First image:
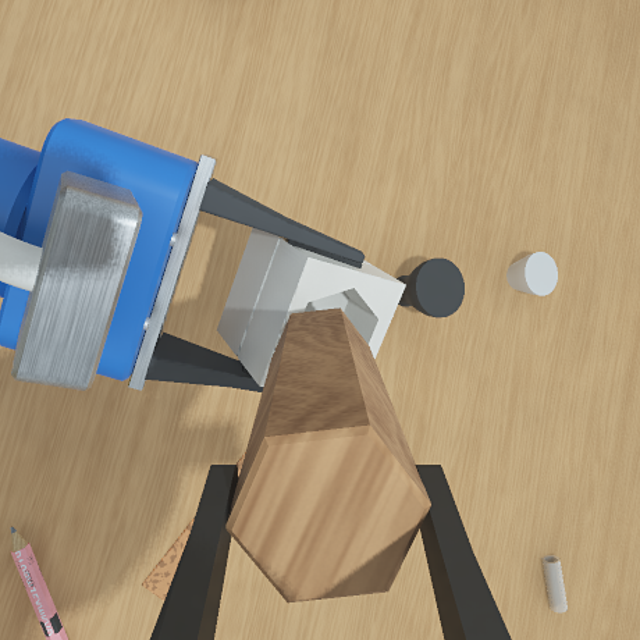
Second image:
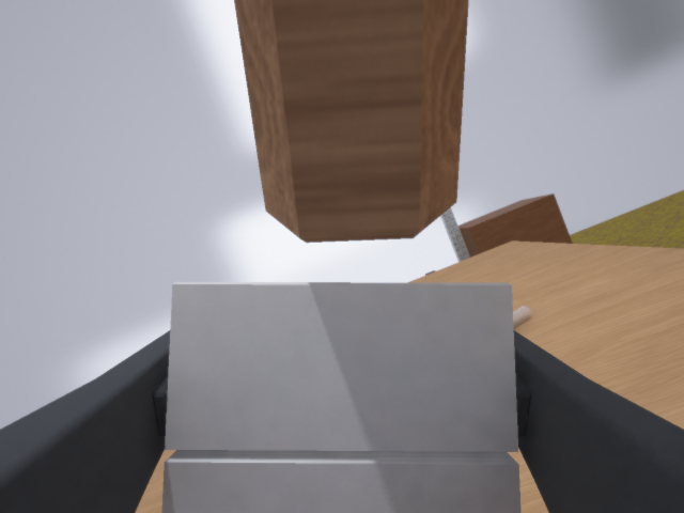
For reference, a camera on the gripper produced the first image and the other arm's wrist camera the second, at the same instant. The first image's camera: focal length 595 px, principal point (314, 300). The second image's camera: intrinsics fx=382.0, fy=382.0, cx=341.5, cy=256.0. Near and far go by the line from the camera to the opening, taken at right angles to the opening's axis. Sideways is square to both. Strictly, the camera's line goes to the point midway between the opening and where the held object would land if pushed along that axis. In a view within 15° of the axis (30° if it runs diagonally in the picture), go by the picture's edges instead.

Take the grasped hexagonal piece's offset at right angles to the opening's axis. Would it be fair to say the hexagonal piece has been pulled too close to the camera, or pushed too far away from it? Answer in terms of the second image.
pulled
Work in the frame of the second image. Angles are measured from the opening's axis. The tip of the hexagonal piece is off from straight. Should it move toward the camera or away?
toward
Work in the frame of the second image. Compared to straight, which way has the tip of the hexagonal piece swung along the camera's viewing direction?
Away from the camera
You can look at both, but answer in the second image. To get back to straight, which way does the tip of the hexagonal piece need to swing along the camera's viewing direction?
Toward the camera
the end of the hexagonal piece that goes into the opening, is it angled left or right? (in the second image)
right
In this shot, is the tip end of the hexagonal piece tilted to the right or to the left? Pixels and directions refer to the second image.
It's tilted to the right.
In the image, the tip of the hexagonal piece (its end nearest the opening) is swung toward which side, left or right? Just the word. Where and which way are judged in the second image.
right
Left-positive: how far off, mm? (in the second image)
-3.6 mm
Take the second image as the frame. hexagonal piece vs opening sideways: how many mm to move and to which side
3.6 mm, left
